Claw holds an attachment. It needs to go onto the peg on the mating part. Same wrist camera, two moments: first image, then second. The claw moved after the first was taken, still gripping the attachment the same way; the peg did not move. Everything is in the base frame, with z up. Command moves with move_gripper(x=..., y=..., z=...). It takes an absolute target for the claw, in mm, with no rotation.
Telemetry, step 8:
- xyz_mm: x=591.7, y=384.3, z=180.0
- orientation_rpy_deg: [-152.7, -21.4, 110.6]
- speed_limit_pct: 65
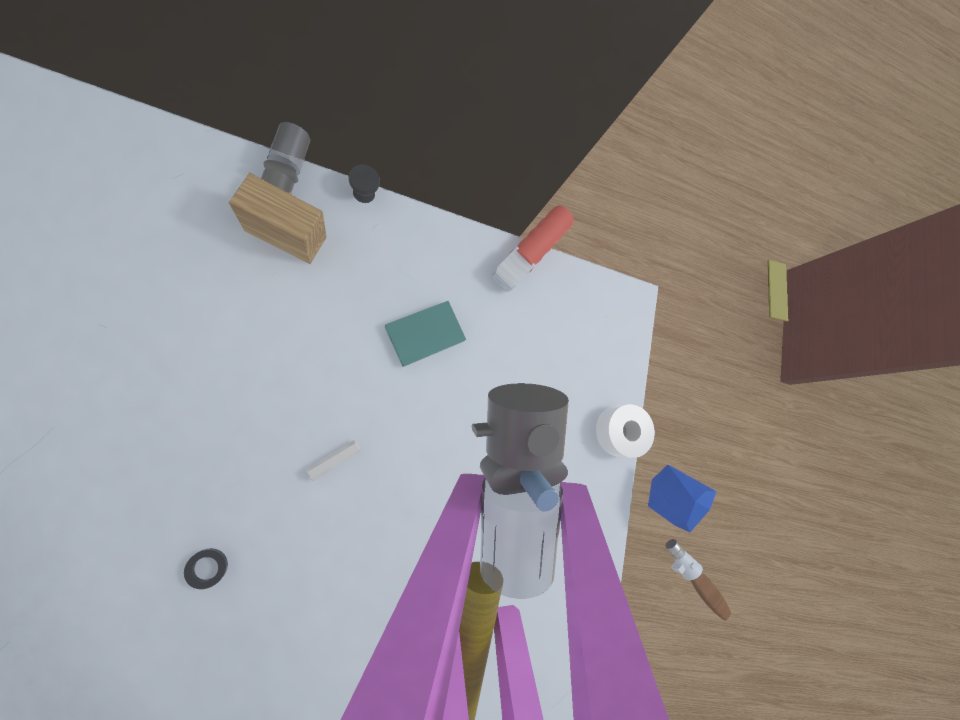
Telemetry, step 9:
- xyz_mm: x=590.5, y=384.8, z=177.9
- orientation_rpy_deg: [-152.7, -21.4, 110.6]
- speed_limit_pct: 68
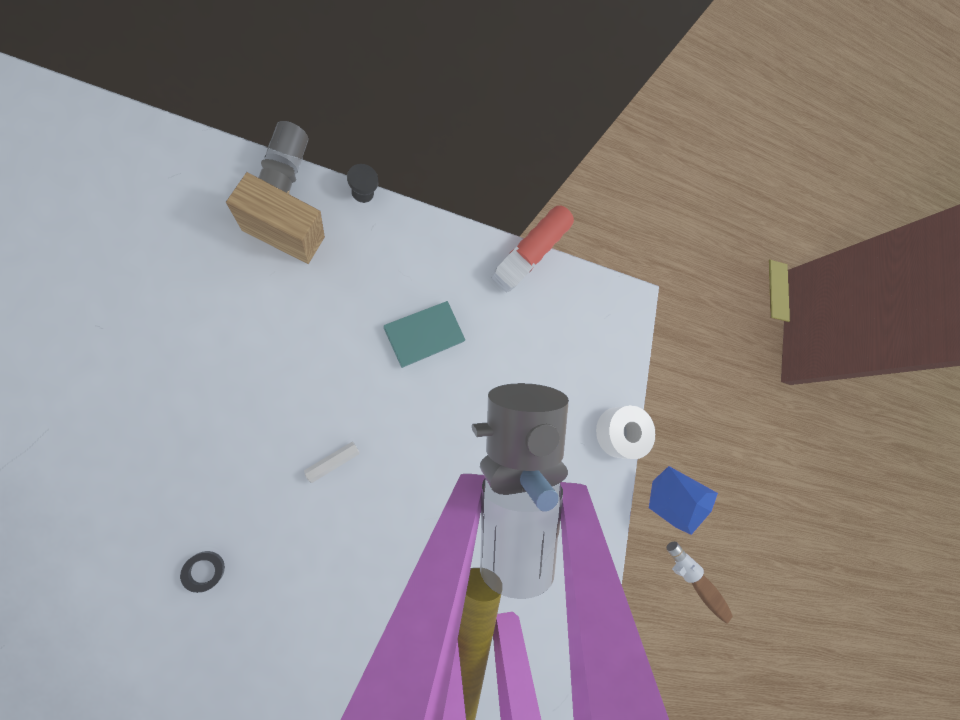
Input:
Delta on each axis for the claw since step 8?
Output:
x=-1.2, y=0.5, z=-2.1
